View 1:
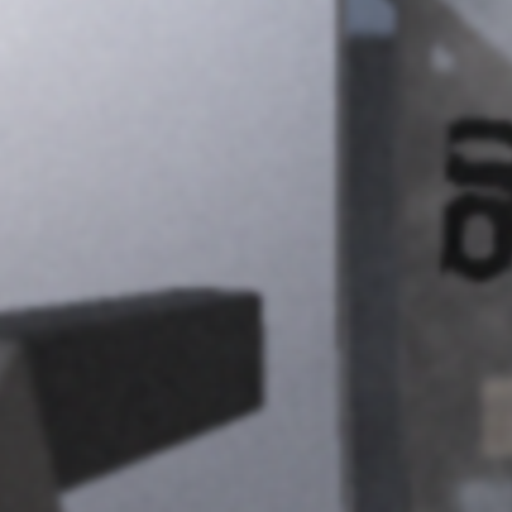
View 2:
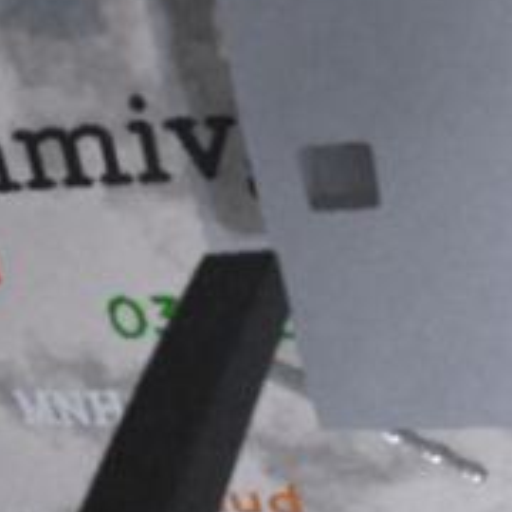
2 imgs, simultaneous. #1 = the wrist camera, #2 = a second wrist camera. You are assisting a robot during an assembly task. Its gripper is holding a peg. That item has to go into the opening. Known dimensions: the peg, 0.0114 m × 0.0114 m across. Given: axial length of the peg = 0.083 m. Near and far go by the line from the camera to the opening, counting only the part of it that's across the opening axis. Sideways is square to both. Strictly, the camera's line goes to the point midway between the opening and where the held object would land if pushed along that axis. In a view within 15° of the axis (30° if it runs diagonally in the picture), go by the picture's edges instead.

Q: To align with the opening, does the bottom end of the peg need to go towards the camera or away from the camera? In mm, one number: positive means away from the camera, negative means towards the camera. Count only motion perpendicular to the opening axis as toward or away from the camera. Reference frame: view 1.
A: 8.2
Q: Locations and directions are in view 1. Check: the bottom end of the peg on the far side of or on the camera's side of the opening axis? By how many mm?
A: Camera's side, 8.2 mm
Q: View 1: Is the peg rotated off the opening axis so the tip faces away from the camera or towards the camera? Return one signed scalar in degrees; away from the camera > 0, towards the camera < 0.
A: 0
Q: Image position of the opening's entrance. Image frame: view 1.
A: [212, 342]
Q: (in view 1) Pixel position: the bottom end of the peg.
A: [206, 351]
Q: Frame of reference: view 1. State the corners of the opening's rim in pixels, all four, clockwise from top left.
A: [160, 287], [263, 289], [266, 399], [163, 395]
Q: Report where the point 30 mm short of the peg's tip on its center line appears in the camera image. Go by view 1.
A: [86, 383]
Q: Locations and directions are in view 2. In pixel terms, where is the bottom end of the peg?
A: [246, 285]
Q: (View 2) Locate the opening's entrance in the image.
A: [339, 177]
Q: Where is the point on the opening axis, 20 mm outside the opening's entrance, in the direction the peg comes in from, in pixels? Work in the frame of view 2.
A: [309, 247]
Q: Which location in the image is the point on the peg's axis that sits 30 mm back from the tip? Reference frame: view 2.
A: [180, 437]
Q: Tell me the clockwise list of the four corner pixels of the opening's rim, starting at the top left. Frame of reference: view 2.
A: [295, 146], [371, 141], [381, 208], [309, 212]
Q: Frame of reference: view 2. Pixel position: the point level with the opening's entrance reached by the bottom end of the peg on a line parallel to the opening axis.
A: [292, 189]
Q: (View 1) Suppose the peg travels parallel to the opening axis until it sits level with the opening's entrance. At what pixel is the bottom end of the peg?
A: [281, 331]
